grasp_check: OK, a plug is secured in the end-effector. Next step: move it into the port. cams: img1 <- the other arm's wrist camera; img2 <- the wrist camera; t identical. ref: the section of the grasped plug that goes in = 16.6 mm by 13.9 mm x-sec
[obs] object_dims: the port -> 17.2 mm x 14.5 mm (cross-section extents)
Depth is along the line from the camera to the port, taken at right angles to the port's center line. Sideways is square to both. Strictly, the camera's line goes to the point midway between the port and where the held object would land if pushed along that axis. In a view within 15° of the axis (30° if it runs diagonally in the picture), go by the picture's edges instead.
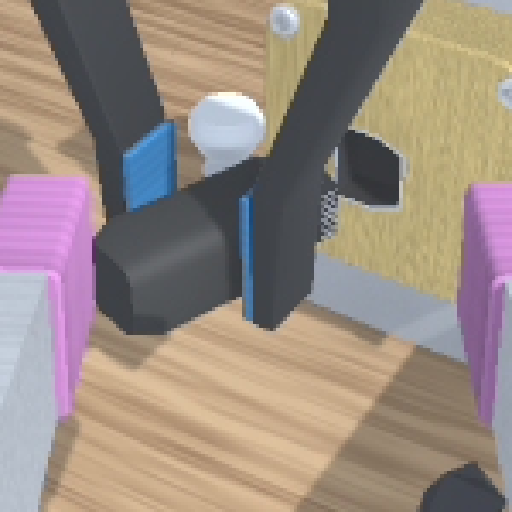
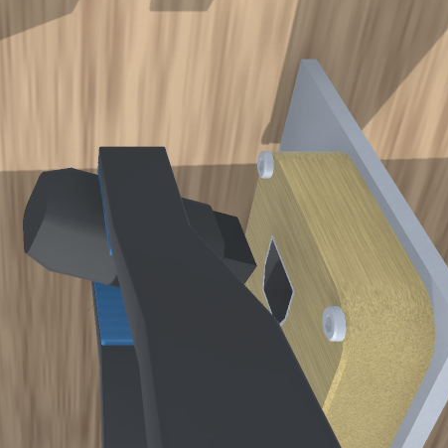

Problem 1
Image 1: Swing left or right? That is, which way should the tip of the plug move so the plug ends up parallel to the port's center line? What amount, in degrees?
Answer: 16° left

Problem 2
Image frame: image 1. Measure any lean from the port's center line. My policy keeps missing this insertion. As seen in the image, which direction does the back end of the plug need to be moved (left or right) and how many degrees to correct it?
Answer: Right, 16 degrees

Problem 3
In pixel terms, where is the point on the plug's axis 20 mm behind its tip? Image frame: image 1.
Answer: (235, 231)

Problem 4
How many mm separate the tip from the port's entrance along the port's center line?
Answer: 11 mm

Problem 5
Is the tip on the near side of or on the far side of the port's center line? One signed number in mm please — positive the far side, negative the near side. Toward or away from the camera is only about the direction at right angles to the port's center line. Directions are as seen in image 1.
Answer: 5

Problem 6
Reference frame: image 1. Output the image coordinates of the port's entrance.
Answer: (368, 170)

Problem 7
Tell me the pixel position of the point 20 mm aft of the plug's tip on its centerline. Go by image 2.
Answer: (154, 242)

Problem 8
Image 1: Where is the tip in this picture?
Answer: (314, 194)

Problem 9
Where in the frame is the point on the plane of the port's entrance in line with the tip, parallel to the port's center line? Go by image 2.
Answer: (279, 262)

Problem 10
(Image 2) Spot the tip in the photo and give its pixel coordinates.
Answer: (233, 262)

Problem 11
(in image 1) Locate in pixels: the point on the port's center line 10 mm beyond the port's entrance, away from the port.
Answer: (343, 196)

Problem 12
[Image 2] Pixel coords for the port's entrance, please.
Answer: (276, 286)

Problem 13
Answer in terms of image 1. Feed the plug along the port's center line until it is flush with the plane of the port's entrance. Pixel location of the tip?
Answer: (341, 167)

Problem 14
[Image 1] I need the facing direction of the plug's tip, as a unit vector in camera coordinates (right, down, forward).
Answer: [0.76, -0.26, 0.59]

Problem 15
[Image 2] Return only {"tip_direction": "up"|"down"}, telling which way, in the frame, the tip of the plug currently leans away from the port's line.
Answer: {"tip_direction": "down"}
